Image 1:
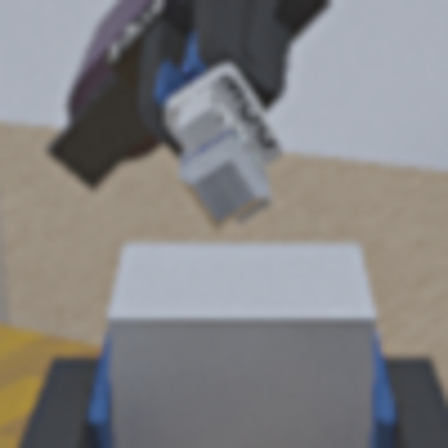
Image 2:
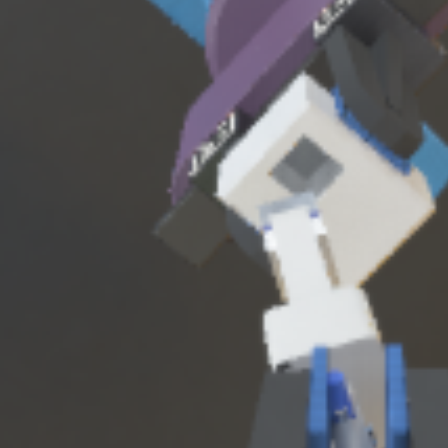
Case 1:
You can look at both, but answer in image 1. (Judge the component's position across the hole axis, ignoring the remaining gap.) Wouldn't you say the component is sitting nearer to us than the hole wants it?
Yes

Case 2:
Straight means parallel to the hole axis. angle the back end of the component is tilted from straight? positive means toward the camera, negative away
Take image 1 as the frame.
-6°

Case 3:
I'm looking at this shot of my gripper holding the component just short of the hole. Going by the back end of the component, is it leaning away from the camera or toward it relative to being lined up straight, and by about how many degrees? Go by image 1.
Away from the camera, 6°
